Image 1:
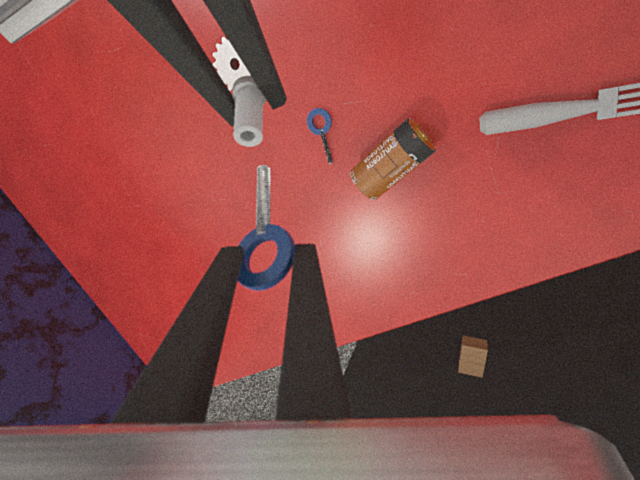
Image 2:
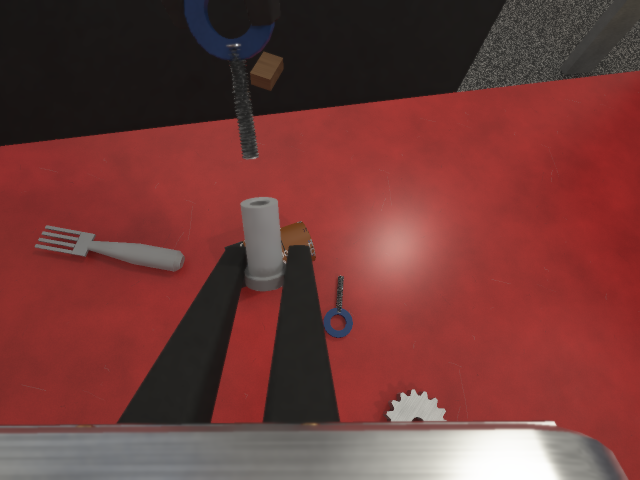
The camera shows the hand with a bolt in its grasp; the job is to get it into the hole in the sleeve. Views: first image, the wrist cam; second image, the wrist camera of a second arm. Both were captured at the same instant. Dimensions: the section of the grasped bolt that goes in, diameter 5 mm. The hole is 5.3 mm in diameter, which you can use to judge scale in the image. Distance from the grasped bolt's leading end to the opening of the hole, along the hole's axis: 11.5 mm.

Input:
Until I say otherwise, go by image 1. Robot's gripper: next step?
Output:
Swing the bolt's back end 2 degrees away from the camera, pivoting on its tip. Shift the bolt 6 mm left and 4 mm towards the camera. Then guide it straight in.
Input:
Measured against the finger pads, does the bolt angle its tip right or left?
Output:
Left
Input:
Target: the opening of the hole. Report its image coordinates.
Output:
(248, 136)
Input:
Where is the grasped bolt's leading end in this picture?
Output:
(263, 168)
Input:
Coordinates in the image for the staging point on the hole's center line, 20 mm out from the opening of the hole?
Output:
(246, 179)
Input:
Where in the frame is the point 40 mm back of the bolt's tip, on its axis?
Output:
(263, 265)
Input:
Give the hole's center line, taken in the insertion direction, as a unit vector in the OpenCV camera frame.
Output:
[-0.07, -0.88, 0.47]
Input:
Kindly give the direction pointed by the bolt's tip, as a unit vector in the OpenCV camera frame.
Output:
[-0.08, -0.86, 0.51]
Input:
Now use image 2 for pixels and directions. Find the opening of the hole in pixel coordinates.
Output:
(259, 202)
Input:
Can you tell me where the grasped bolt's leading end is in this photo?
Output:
(250, 157)
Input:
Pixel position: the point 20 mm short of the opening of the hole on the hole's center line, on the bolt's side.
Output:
(251, 130)
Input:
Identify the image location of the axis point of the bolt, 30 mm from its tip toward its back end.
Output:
(234, 41)
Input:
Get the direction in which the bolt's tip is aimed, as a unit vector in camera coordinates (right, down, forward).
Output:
[0.06, 0.91, 0.42]
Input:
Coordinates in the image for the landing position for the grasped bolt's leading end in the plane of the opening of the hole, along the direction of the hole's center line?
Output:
(255, 195)
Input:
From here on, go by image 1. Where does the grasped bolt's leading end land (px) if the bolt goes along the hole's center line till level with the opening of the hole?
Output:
(263, 145)
